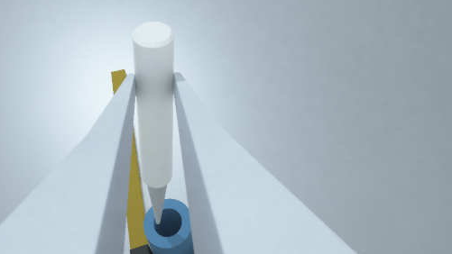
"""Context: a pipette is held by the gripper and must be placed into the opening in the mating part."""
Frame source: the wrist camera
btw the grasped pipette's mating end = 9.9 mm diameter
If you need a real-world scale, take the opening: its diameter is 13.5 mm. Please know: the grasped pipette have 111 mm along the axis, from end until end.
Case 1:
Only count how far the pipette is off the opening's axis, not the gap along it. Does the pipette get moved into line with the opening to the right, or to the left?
right
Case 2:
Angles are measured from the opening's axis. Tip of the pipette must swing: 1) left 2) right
2
